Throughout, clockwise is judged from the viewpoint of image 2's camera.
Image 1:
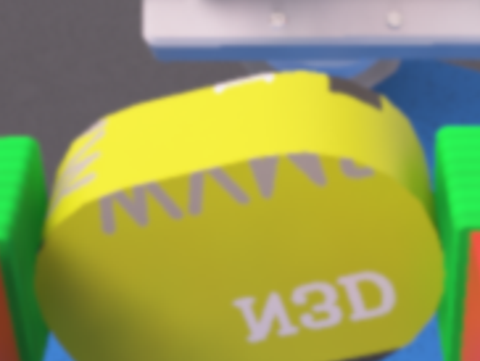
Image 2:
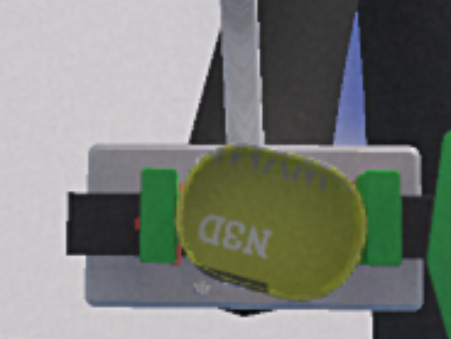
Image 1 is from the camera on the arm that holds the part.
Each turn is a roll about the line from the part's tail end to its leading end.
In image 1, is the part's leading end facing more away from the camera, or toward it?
away
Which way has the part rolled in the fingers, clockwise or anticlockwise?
clockwise
